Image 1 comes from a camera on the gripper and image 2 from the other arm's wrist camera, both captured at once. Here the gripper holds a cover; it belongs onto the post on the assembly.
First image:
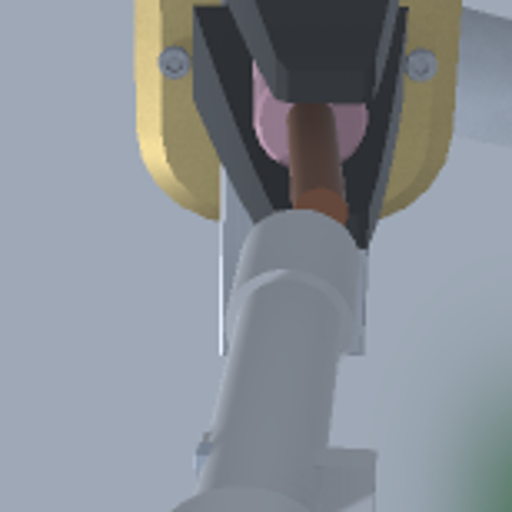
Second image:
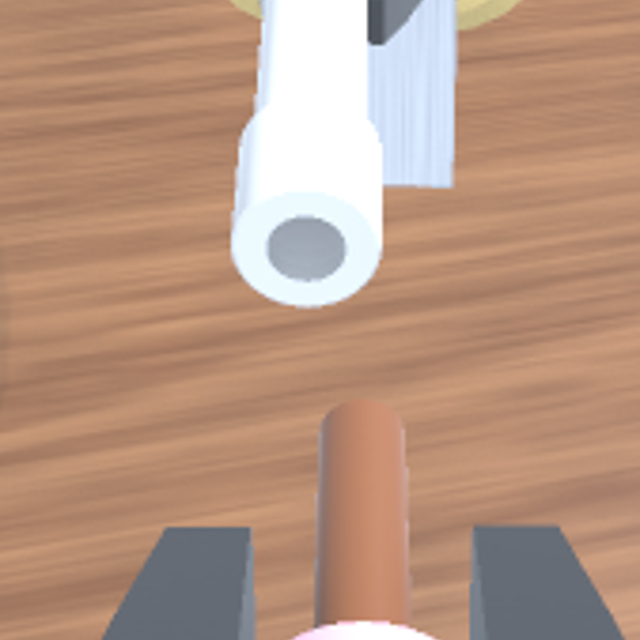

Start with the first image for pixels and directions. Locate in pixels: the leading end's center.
[300, 263]
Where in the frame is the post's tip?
[320, 213]
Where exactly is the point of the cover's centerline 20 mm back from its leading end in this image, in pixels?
[281, 370]
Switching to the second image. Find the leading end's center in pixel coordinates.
[306, 249]
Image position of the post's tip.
[361, 435]
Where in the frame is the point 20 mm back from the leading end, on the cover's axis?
[311, 104]
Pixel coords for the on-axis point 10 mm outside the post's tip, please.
[361, 353]
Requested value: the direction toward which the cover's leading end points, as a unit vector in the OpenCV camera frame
[0.00, 0.62, -0.79]
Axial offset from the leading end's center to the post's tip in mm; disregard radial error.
19.9 mm
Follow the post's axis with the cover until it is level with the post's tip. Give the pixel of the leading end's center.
[299, 401]
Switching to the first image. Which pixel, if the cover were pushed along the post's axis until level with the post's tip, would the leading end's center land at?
[294, 177]
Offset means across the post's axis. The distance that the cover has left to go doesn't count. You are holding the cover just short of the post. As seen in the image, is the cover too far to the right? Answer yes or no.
No
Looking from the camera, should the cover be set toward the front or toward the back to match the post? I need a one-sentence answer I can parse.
It should be set toward the back.
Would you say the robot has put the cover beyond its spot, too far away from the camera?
No
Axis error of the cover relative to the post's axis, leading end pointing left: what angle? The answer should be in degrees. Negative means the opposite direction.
-6
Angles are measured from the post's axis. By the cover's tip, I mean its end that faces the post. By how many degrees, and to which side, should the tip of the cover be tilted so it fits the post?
6° to the left
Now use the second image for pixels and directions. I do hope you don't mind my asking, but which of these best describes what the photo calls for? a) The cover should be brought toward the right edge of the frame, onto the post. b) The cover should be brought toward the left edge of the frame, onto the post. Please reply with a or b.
a
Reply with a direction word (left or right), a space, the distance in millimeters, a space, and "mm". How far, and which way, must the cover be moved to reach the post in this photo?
right 4.0 mm
